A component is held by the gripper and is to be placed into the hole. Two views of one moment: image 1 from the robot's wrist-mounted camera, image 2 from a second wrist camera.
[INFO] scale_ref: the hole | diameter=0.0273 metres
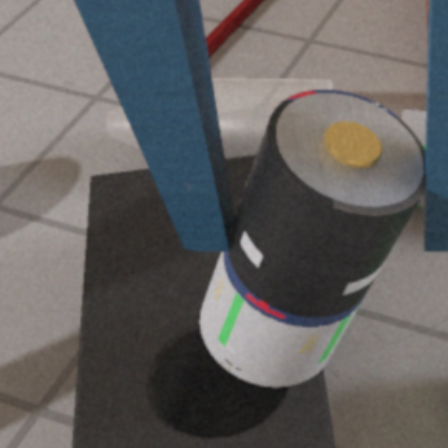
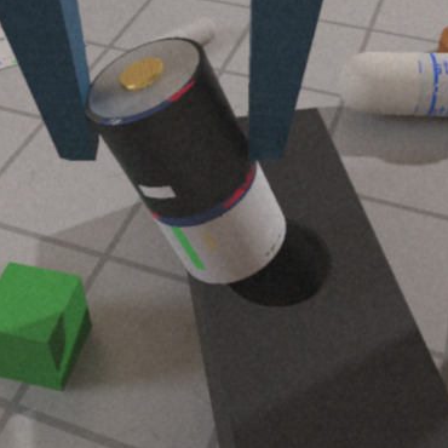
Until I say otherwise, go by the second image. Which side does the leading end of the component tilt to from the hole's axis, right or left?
Right
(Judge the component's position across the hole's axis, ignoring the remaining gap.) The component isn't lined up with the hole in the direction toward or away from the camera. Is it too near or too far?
Too near
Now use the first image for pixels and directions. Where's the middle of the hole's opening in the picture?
[221, 374]
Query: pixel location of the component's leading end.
[268, 327]
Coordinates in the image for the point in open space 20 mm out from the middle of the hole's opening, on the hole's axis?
[205, 312]
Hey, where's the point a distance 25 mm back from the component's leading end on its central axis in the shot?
[305, 247]
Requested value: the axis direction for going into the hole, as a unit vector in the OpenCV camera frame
[0.00, 0.69, 0.73]
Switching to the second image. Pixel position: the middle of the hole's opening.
[274, 259]
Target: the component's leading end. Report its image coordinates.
[233, 239]
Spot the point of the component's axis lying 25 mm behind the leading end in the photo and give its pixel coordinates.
[192, 166]
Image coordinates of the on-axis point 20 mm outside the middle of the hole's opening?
[277, 204]
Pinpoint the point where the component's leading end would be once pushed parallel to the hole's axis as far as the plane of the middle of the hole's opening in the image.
[233, 269]
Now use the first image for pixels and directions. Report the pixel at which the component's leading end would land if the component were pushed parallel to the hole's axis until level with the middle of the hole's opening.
[274, 361]
